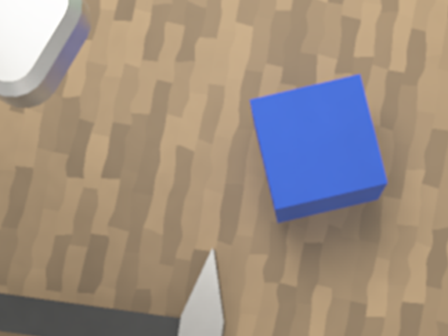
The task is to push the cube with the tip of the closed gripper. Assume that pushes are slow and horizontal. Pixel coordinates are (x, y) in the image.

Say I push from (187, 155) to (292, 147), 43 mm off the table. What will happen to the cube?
It slides along with almost no turn.
